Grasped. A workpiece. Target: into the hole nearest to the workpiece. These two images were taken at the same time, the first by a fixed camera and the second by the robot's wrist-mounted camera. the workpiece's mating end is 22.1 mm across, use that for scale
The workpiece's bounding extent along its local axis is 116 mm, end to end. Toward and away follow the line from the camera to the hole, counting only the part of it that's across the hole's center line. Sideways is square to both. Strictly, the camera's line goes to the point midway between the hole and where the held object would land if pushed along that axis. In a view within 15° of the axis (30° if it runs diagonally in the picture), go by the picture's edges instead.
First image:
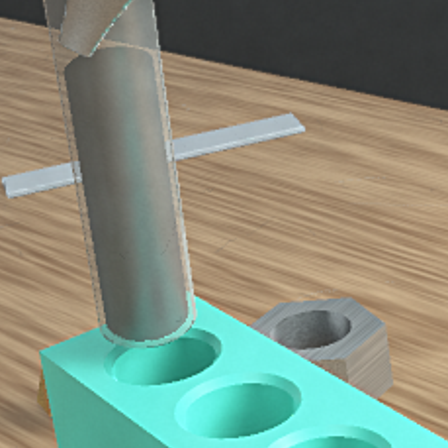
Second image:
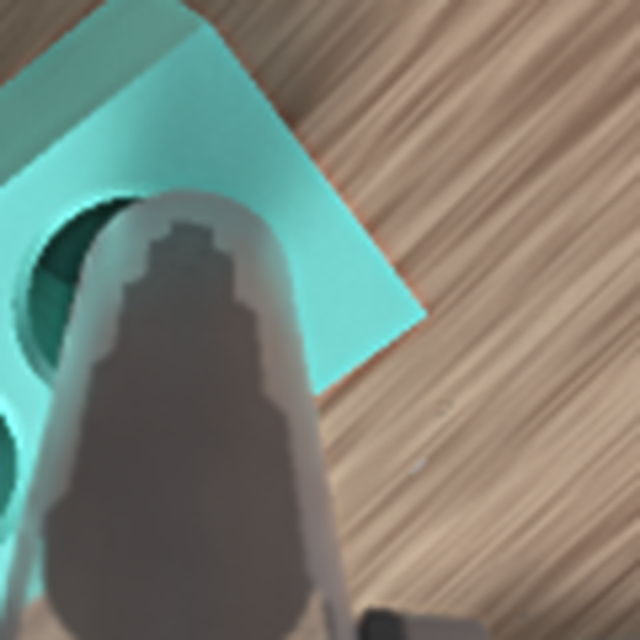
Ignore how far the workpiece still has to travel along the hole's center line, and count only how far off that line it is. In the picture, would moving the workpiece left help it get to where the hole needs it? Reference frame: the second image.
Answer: Yes
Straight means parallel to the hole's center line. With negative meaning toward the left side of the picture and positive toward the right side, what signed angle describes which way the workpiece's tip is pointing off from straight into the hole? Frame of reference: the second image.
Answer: +8°
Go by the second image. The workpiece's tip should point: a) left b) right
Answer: a
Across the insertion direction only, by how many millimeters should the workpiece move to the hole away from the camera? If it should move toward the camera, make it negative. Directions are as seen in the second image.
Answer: +1.0 mm
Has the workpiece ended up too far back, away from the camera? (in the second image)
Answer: No
